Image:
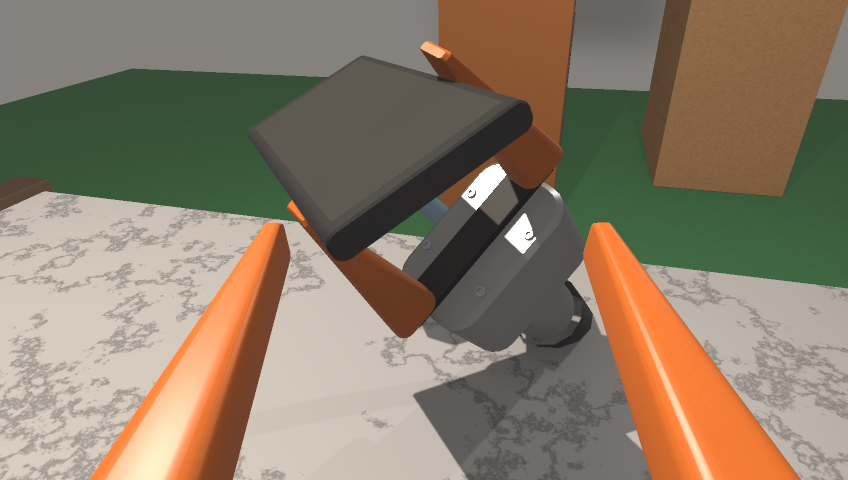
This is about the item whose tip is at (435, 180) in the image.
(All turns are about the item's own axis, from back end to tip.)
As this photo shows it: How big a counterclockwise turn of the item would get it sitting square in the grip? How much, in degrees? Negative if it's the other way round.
16

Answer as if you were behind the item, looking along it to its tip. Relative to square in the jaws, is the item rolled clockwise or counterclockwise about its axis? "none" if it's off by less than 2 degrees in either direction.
Counterclockwise
